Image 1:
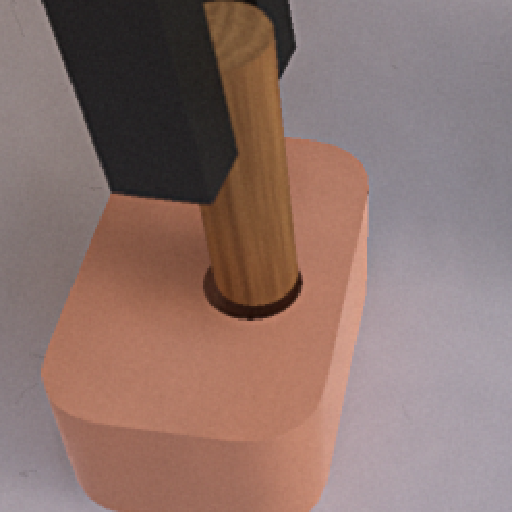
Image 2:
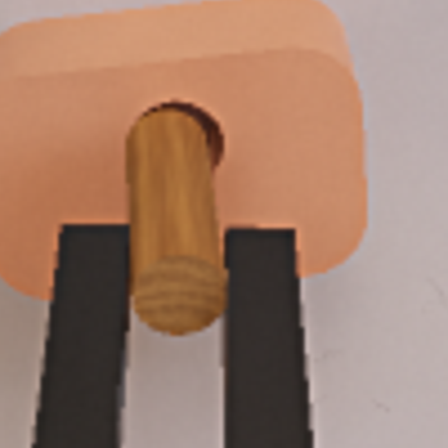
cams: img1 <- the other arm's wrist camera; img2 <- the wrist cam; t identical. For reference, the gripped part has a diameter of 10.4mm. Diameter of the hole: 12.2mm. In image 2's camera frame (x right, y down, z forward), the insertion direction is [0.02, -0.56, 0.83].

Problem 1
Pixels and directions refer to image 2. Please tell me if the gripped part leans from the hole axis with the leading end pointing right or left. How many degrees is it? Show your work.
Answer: Leading end at (166, 146)
30 mm back along its center line: (178, 276)
If it were straight, that would be at (161, 271)
The difference has a component of 16.8 px right
At about 9.18 px/mm, that's 16.8 / 9.18 = 1.8 mm
Its tail end leans asin(1.8 / 30) = 3° that way, so its leading end points left
=> left, 3°

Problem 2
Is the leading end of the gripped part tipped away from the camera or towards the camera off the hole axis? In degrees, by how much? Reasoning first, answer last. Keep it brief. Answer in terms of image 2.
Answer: If it were straight, the gripped part would be seen about 27° from end-on
It's seen about 28° from end-on
Its tail end leans 28 - 27 = 1° away from the camera, so its leading end points towards the camera
=> towards, 1°
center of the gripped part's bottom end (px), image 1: (256, 272)
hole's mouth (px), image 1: (252, 282)
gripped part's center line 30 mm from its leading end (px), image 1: (224, 68)
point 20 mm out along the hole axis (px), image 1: (240, 151)
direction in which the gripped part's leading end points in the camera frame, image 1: [0.03, 0.51, 0.86]
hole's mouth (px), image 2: (176, 145)
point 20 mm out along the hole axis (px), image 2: (174, 223)
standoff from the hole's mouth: 0.5 mm
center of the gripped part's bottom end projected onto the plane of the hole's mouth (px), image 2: (166, 145)
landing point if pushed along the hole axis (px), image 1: (256, 275)
